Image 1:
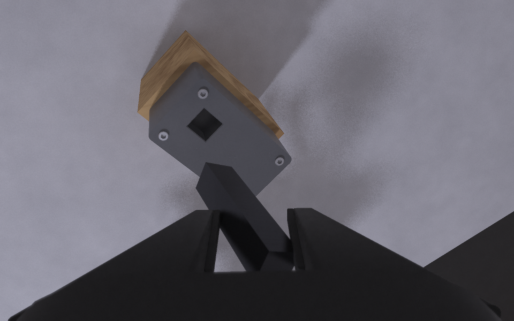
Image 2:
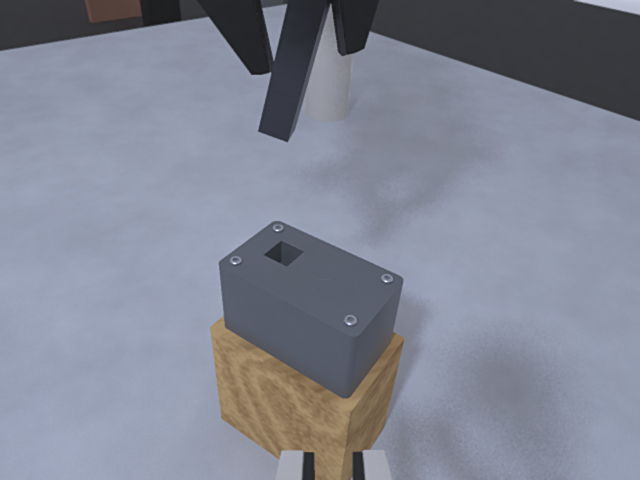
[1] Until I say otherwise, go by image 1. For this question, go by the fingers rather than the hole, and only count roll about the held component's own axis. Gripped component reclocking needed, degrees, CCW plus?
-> +25°
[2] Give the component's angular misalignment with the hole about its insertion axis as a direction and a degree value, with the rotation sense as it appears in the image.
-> anticlockwise 23 deg
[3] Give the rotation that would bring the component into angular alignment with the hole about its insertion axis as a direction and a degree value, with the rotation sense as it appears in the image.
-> clockwise 23 deg
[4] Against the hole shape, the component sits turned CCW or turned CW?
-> CCW
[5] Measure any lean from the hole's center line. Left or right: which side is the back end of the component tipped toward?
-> Right
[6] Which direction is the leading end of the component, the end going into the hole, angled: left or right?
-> left
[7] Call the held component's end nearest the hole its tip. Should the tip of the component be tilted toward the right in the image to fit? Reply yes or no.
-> yes
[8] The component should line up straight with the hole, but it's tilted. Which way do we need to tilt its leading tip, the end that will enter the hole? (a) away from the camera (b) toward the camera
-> a
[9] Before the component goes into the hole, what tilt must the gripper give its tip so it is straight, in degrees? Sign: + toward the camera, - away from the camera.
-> -7°
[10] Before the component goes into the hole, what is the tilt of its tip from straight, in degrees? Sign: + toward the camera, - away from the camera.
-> +7°
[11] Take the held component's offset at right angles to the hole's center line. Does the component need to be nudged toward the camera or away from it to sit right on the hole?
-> Away from it
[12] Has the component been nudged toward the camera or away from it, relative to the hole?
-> Toward it
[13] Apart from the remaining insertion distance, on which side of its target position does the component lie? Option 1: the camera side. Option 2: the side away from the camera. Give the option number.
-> 1
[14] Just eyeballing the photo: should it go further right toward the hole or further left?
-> It should go further right.
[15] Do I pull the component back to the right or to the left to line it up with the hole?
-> right
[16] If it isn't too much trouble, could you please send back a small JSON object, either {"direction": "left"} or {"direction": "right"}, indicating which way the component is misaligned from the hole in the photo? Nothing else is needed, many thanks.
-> {"direction": "left"}
